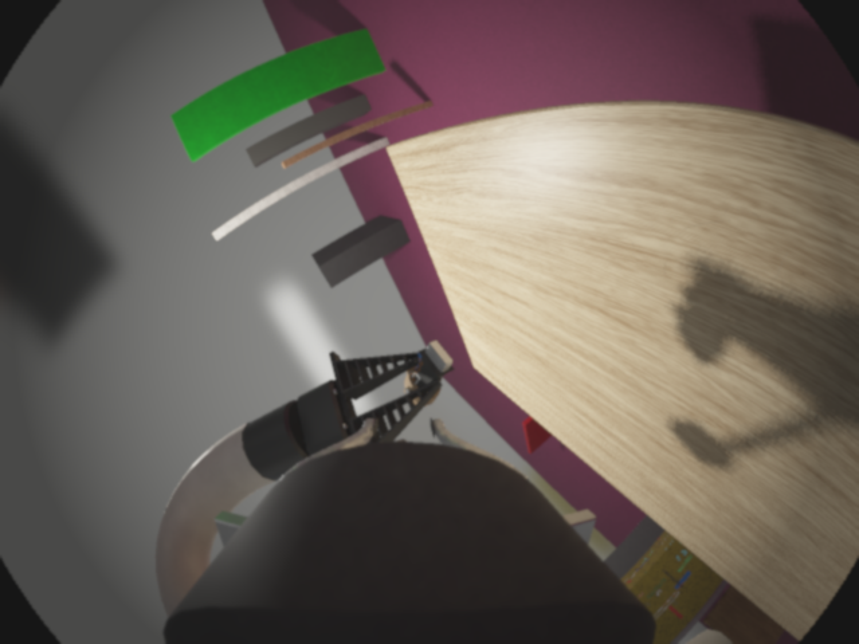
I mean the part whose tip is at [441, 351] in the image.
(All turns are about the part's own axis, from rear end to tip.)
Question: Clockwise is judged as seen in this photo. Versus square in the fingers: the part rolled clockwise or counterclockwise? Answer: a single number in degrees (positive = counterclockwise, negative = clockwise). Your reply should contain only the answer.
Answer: 13
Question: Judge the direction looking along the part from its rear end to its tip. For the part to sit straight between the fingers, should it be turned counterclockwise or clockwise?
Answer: Counterclockwise
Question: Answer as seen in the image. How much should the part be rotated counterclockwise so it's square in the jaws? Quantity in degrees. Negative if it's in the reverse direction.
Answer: -13
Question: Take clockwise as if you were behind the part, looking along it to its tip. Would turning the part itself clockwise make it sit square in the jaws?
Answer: No
